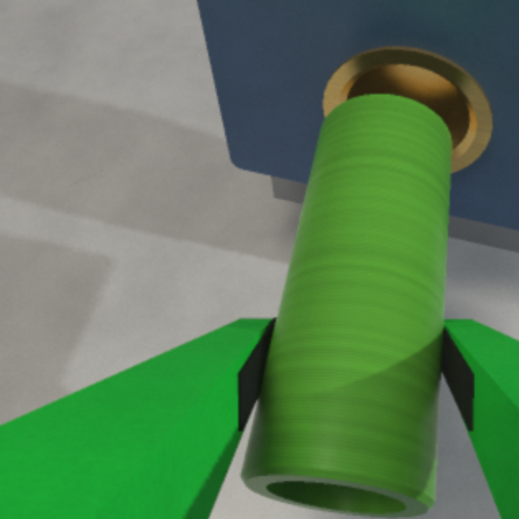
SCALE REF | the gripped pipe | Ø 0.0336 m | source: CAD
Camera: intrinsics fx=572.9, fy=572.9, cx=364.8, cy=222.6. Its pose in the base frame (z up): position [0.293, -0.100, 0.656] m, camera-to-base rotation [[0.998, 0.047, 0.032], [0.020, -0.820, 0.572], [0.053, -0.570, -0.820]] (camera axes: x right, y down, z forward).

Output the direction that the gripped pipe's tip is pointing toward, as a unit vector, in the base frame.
[0.10, 0.99, 0.00]
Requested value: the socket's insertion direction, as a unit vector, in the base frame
[0.21, 0.98, 0.00]
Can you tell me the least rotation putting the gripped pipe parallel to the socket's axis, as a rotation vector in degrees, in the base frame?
[0, 0, -6]
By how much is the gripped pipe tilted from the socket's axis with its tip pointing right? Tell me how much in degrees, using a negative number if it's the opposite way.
-6
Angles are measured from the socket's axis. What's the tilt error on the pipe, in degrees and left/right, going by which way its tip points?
6° left
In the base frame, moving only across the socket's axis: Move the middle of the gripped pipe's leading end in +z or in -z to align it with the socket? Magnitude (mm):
-z, 4.7 mm
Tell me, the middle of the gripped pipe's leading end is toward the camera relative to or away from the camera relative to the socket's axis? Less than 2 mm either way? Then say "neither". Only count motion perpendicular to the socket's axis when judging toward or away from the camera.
Toward
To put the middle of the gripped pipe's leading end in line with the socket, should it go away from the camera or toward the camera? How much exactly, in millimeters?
Away, 4.4 mm
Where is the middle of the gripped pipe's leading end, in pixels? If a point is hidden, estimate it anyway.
(385, 144)
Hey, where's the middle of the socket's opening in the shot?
(405, 121)
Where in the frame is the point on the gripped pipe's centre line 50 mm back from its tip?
(360, 324)
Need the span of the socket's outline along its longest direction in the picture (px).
126 px
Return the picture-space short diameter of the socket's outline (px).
91 px
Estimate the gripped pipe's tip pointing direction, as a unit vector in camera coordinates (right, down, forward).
[0.12, -0.81, 0.57]
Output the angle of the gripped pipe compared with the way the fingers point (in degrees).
52 degrees
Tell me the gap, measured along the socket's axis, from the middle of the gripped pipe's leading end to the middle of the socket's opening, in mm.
14.3 mm
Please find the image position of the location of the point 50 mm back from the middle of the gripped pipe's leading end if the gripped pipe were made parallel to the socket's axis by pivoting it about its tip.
(333, 319)
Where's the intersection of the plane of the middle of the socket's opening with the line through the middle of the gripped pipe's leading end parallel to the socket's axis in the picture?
(396, 106)
